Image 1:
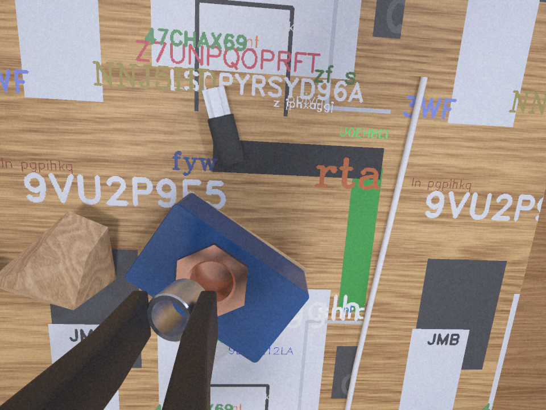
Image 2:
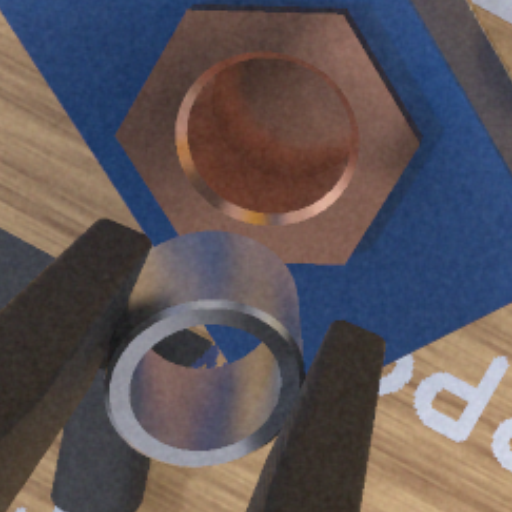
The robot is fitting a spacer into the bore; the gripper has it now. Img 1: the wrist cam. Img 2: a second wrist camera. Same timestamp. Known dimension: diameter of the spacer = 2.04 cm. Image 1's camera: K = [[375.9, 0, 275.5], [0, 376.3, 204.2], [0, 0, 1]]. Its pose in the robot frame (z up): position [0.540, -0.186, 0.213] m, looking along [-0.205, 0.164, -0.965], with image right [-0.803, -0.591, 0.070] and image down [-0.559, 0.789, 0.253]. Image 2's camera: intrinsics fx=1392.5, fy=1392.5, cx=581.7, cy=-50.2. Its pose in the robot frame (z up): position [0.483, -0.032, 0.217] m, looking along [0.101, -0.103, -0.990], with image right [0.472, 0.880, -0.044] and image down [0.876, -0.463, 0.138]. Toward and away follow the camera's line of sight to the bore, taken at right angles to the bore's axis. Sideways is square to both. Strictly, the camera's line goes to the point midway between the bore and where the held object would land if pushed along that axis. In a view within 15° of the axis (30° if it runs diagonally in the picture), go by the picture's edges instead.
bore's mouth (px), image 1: (211, 283)
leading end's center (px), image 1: (187, 301)
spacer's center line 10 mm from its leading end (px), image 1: (175, 312)
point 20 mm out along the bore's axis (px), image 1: (203, 301)
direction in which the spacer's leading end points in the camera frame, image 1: [0.26, -0.21, 0.94]
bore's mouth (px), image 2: (267, 139)
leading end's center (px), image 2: (207, 310)
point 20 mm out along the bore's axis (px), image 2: (231, 196)
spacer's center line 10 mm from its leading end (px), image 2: (206, 361)
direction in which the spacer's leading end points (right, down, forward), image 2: [-0.24, -0.31, 0.92]
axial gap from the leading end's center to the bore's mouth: 34.5 mm
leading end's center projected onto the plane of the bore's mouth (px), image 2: (273, 194)
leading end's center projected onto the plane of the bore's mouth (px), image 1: (203, 270)
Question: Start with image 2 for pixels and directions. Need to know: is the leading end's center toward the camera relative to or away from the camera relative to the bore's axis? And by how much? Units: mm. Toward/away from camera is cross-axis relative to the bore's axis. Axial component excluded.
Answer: away, 6.5 mm
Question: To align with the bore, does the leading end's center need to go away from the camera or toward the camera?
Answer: toward
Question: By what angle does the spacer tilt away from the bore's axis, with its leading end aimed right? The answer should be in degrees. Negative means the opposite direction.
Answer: -15
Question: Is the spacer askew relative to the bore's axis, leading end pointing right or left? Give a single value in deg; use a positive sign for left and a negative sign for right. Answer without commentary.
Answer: 15
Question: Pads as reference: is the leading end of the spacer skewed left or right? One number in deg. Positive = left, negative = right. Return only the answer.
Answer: 15
